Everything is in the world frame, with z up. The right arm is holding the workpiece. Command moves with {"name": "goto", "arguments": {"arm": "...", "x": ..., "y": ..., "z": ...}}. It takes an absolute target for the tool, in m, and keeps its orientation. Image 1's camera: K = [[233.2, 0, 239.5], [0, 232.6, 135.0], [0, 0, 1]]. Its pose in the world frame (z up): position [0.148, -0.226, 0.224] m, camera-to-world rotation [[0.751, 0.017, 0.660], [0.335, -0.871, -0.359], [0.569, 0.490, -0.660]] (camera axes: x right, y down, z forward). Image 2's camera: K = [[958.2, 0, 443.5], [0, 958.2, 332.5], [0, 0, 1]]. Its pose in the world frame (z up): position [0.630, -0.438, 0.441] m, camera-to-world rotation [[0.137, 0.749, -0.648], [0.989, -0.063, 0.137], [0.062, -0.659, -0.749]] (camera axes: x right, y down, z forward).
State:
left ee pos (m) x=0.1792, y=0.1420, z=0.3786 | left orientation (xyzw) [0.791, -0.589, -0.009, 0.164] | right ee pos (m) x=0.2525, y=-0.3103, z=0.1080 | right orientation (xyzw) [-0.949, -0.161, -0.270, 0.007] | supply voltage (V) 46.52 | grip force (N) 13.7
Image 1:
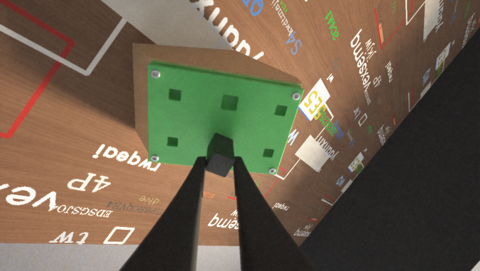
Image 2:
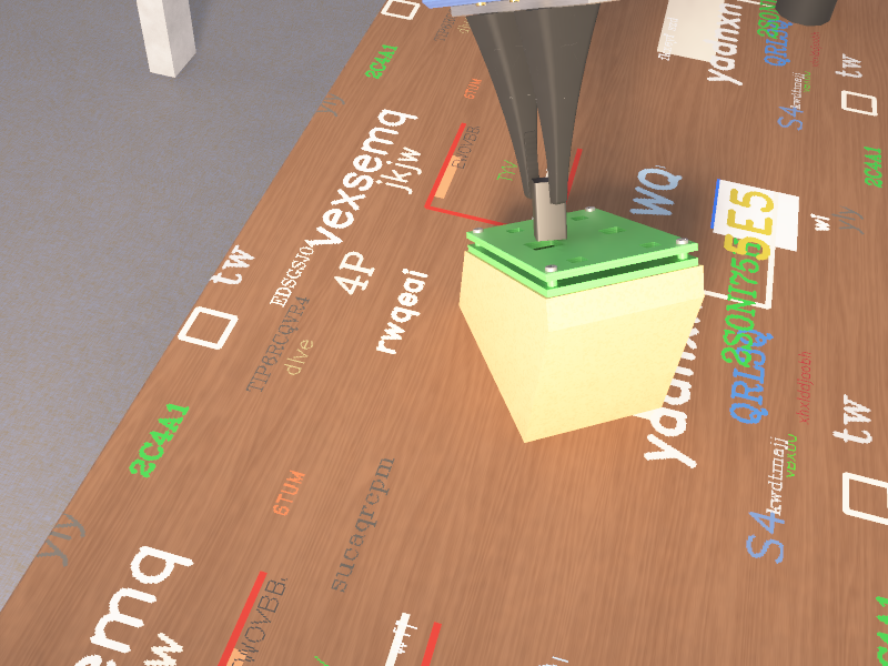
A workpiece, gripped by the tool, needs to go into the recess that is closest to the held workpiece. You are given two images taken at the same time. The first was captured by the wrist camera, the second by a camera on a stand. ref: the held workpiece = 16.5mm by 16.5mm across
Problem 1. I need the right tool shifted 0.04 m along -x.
{"name": "goto", "arguments": {"arm": "right", "x": 0.2125, "y": -0.3103, "z": 0.1080}}
